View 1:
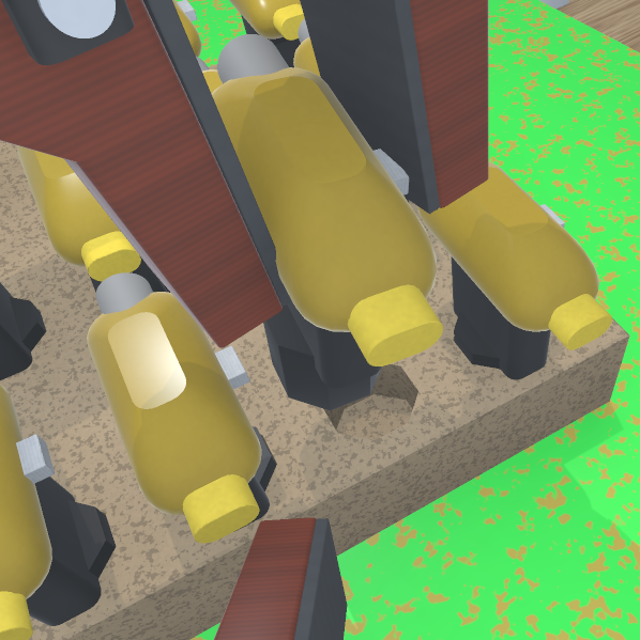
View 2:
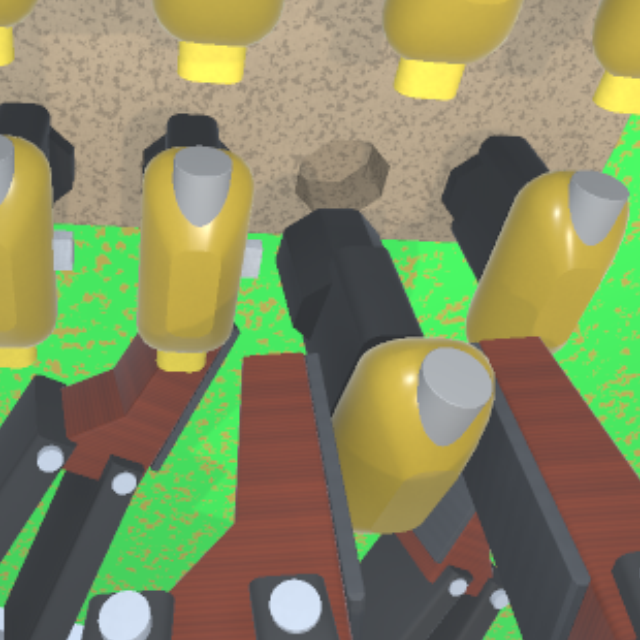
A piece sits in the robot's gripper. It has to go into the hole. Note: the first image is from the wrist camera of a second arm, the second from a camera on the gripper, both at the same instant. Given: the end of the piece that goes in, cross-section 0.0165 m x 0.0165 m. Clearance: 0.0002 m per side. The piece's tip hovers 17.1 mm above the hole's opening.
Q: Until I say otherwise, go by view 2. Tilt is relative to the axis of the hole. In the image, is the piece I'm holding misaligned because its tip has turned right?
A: No
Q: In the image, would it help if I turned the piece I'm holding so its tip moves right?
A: Yes
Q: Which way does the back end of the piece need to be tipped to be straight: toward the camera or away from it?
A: The back end needs to be tipped toward the camera.
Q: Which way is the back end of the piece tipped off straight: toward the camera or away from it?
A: The back end is tipped away from the camera.
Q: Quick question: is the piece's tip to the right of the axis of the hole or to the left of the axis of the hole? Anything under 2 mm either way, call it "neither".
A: left
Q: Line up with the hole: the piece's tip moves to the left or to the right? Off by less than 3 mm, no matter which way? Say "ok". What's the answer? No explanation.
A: right
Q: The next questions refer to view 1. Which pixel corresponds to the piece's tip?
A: [329, 365]
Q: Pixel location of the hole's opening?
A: [370, 398]
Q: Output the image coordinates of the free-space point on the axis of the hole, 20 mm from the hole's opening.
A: [353, 331]
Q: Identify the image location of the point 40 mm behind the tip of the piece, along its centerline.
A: [312, 169]
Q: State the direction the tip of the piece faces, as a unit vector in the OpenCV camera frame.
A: [-0.10, 0.52, 0.85]
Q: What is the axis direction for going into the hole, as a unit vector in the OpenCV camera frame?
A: [0.04, 0.56, 0.83]
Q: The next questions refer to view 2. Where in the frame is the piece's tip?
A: [325, 242]
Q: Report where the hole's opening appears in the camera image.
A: [341, 179]
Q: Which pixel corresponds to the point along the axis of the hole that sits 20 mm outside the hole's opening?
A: [364, 246]
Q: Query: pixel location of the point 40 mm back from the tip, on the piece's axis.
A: [398, 461]
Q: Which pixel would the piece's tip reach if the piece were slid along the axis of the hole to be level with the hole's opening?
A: [309, 185]
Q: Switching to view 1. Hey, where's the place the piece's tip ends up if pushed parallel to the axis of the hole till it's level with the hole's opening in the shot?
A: [346, 419]
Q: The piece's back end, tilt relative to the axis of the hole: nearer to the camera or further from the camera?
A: nearer
